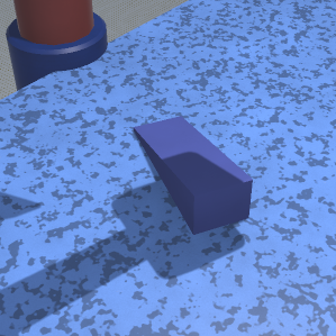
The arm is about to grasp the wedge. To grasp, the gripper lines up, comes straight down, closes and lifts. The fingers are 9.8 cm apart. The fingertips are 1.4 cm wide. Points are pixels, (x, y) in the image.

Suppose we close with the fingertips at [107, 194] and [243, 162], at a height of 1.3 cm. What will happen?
It's held firmly, and lifts cleanly.
